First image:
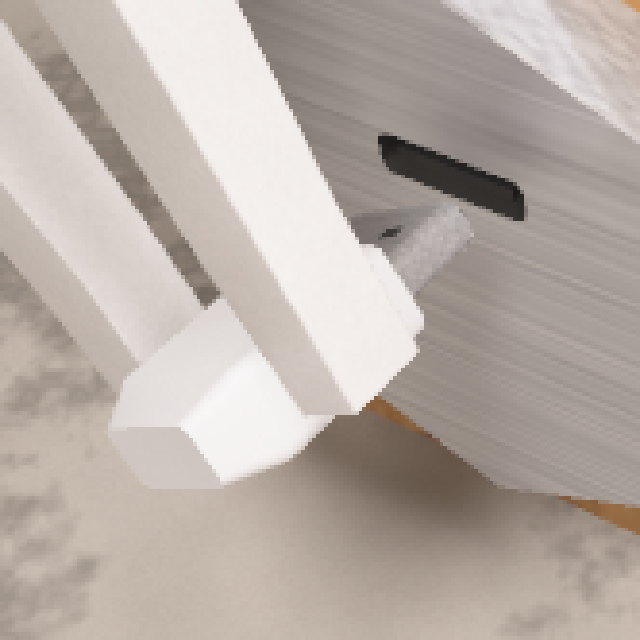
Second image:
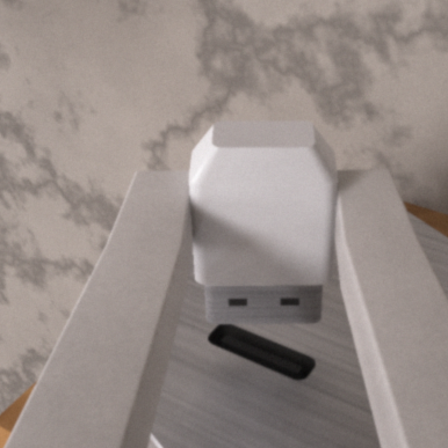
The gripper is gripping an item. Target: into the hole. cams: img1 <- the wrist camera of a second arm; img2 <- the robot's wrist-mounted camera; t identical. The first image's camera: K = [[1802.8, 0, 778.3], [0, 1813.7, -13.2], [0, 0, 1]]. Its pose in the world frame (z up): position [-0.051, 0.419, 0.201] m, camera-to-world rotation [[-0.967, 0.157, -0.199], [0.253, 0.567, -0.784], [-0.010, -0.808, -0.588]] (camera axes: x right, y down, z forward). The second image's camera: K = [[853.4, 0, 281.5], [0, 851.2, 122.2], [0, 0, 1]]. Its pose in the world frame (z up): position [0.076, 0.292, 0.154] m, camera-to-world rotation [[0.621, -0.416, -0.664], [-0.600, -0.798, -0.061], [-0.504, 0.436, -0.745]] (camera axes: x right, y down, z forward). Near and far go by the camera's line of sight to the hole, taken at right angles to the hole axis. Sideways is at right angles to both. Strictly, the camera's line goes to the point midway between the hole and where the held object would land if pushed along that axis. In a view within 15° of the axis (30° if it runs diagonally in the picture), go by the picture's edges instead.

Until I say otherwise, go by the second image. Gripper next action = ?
Roll the item 31° clockwise, as seen from its back end. Move the item 0.8 mm left and 1.3 mm toward the camera. Then slide it straight in.
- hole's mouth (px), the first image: [451, 177]
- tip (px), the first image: [411, 227]
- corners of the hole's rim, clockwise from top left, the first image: [375, 128], [523, 185], [528, 226], [383, 168]
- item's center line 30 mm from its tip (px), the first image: [231, 394]
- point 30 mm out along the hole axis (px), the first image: [286, 339]
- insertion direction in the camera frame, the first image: [0.48, -0.52, 0.71]
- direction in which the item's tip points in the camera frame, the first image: [0.50, -0.50, 0.70]
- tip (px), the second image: [263, 313]
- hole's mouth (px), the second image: [260, 350]
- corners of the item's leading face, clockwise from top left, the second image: [207, 303], [320, 302], [322, 324], [205, 325]
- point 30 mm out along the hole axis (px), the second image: [256, 223]
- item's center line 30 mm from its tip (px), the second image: [263, 183]
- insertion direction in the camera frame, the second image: [0.01, 0.87, 0.50]
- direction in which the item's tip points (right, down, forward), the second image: [-0.01, 0.85, 0.52]
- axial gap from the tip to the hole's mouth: 8.1 mm
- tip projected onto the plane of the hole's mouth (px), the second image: [264, 345]
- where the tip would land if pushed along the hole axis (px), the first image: [452, 186]
